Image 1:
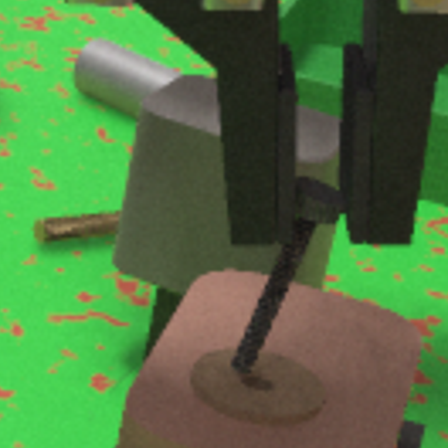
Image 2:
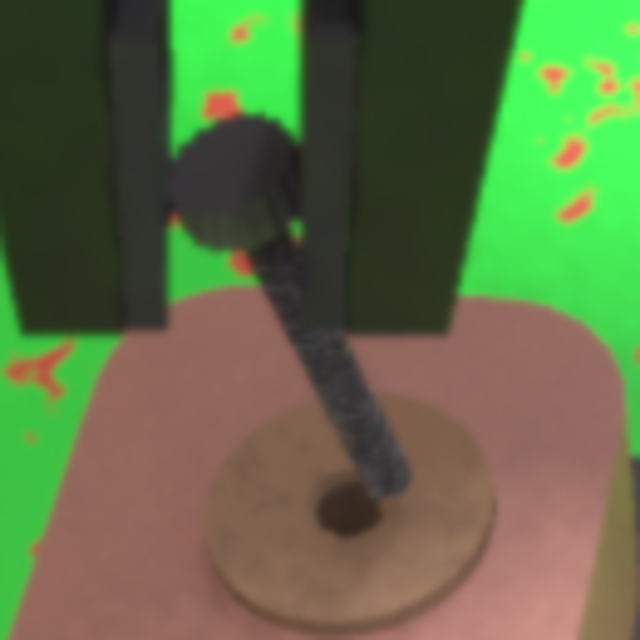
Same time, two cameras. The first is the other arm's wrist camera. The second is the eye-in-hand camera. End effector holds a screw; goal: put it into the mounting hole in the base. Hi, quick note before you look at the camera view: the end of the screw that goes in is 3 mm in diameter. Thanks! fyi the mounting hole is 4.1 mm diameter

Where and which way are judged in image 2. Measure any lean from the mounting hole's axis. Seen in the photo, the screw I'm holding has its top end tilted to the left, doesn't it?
Yes
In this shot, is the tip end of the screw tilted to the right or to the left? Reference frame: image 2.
It's tilted to the right.
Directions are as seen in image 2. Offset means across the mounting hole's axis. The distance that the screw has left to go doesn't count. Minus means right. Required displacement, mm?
3 mm
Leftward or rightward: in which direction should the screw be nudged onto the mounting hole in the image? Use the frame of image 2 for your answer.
Leftward
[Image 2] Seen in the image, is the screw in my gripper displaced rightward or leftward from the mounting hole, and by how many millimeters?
Rightward, 3 mm
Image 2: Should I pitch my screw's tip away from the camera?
Yes.
